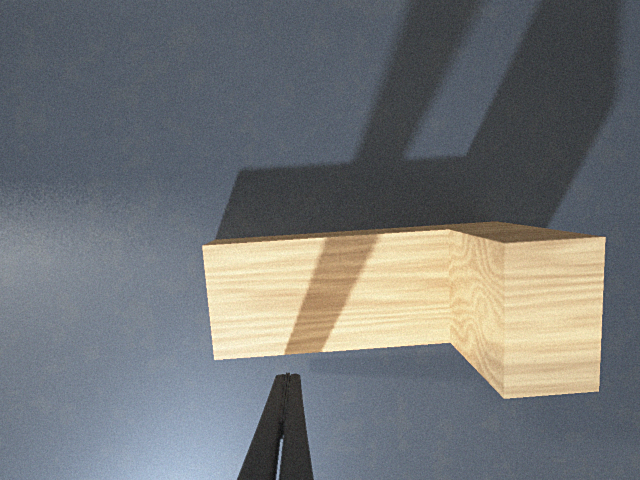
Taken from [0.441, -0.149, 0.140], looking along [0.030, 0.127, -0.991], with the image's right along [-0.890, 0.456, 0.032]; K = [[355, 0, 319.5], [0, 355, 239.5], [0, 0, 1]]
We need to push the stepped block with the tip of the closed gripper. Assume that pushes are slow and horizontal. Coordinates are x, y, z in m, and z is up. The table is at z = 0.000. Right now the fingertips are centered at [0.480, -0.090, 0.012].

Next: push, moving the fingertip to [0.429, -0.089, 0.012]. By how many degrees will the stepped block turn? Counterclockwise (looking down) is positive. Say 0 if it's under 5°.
0

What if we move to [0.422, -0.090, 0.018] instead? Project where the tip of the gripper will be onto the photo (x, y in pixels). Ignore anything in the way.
[429, 317]

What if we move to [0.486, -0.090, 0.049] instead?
[261, 457]

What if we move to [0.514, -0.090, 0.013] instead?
[208, 421]
